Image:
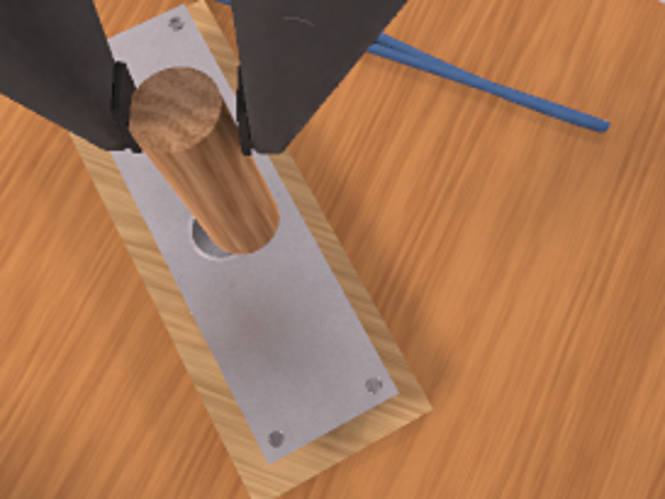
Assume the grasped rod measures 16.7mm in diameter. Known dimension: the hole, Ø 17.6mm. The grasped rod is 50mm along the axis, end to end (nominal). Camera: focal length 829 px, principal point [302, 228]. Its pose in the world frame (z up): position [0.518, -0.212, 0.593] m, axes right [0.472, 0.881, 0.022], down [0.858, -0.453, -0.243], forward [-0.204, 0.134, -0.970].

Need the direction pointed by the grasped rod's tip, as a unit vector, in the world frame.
[0.21, 0.11, -0.97]

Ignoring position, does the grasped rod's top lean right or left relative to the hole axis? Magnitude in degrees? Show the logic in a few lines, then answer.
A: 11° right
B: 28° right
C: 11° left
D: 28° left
Tip at [243, 219]
50 mm back along its center line: [173, 109]
If it were straight, that would be at [229, 143]
The difference has a component of 57.5 px left
At about 5.97 px/mm, that's 57.5 / 5.97 = 9.6 mm
Its top leans asin(9.6 / 50) = 11° that way, so its tip points right
Answer: C

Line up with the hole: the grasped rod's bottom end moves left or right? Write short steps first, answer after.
Tip at [243, 219], hole at [220, 229]
Gap along the axis ≈ 68.9 mm
Pushed straight in, it lands at [253, 277]
Its miss has a component of 34.5 px right
Scale that way ≈ 3.26 px/mm
Offset = 34.5 / 3.26 = 10.6 mm
Answer: left

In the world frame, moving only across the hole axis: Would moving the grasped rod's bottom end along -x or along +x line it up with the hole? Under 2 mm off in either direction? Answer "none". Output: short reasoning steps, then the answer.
Move right ≈ -10.6 mm, along [0.47, 0.88, 0.00]
Move down in the image ≈ -15.0 mm, along [0.88, -0.47, 0.00]
x: -10.6 × 0.47 + -15.0 × 0.88 = -18.2 mm
Answer: -x

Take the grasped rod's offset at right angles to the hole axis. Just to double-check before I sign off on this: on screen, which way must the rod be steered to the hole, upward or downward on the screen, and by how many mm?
Upward, 15.0 mm

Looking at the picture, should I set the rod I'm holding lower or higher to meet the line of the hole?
higher

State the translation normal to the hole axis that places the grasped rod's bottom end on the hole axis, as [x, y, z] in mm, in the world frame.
[-18.3, -2.2, 0.0]

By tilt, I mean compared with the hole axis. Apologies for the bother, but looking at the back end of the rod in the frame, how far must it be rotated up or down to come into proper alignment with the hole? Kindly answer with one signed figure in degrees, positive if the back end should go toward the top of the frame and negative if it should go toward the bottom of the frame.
-8°

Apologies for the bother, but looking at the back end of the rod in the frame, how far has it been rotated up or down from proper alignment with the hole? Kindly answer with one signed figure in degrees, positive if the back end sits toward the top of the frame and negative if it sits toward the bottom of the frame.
+8°

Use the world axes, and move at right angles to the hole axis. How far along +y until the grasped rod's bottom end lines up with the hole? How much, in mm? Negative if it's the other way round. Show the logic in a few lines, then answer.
Move right ≈ -10.6 mm, along [0.47, 0.88, 0.00]
Move down in the image ≈ -15.0 mm, along [0.88, -0.47, 0.00]
y: -10.6 × 0.88 + -15.0 × -0.47 = -2.3 mm
Answer: -2.3

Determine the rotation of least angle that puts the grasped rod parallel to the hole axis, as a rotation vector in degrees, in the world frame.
[-6, 12, 0]
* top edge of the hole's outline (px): [220, 201]
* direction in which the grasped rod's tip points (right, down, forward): [0.17, 0.37, 0.91]
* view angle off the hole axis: 15°
